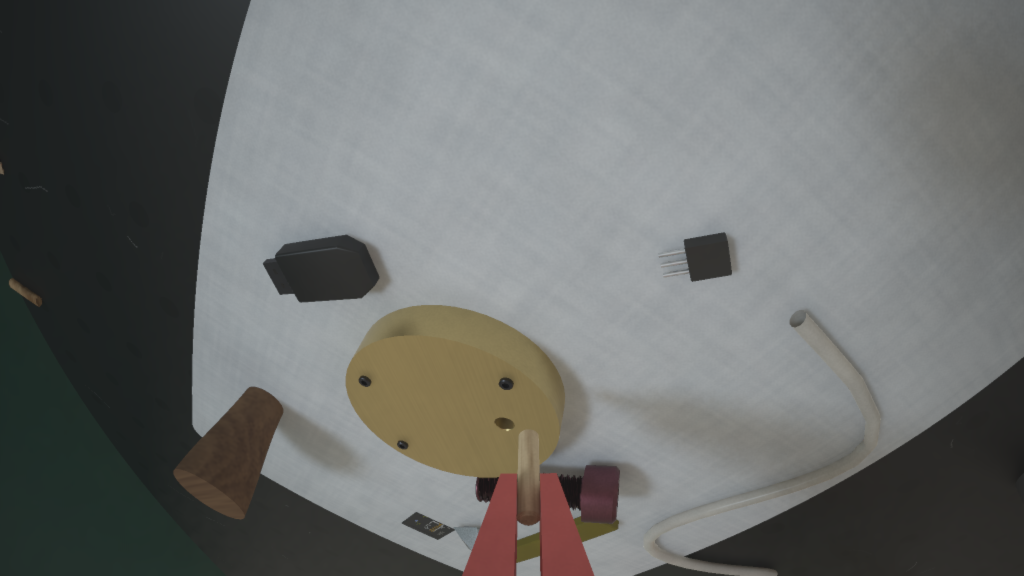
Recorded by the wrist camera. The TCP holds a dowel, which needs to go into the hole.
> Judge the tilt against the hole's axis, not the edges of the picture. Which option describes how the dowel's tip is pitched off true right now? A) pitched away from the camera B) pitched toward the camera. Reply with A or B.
A

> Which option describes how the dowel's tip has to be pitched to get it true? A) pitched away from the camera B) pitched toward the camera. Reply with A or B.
B

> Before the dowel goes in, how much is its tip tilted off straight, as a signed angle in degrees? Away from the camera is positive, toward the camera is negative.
+15.0°

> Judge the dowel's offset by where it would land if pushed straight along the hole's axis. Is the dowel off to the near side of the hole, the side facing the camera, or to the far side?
near

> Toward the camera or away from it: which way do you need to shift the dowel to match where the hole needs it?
Away

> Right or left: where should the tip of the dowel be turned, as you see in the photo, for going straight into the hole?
right

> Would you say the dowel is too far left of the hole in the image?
No
